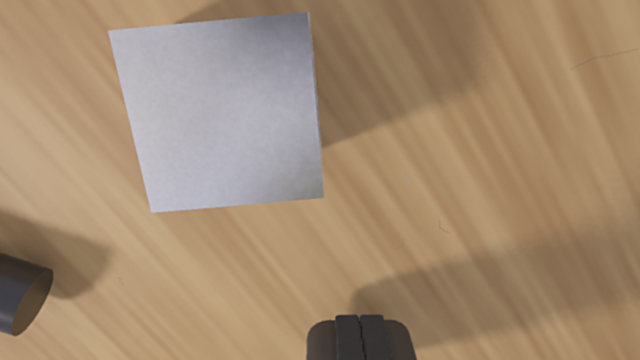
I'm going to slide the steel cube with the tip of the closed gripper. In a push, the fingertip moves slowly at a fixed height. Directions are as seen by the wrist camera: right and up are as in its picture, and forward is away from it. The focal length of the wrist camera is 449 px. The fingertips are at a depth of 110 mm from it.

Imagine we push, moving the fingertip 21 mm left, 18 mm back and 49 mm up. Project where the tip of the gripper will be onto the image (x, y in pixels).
[262, 145]

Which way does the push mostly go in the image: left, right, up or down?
up

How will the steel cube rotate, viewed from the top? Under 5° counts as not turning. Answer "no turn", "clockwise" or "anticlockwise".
no turn

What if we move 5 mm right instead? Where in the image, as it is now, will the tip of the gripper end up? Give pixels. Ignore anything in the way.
[378, 351]
